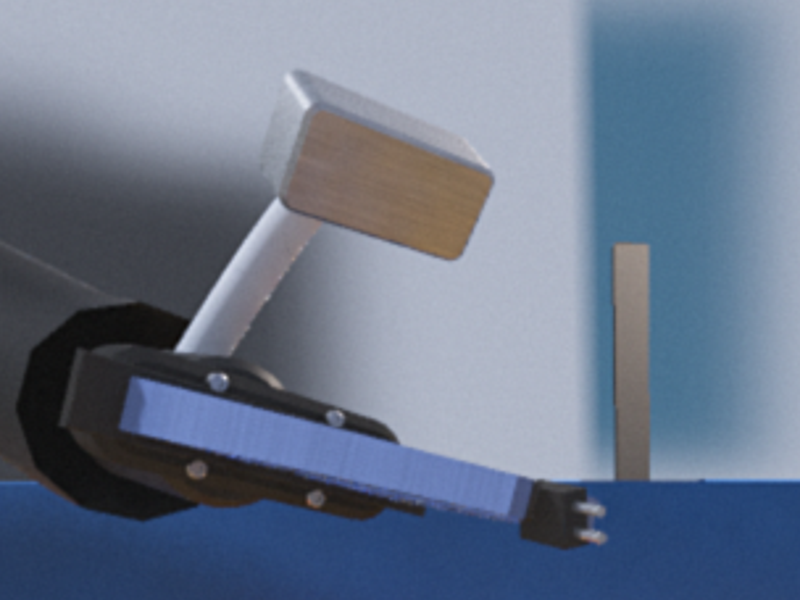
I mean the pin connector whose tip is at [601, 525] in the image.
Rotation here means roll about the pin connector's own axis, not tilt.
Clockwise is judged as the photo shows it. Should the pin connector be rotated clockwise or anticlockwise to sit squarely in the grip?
Clockwise
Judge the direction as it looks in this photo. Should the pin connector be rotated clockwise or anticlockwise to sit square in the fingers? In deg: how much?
Clockwise, 22 deg
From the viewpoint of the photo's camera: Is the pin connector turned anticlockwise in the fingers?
Yes
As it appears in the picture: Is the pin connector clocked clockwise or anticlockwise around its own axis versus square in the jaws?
Anticlockwise
